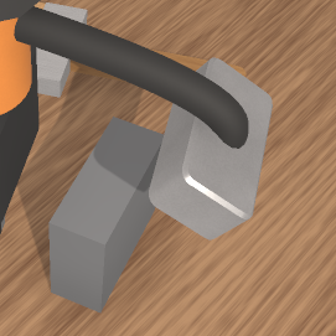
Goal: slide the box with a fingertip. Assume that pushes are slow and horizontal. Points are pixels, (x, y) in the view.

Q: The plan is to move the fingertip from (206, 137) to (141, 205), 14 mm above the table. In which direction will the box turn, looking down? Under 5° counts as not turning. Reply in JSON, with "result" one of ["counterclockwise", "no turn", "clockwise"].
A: {"result": "no turn"}
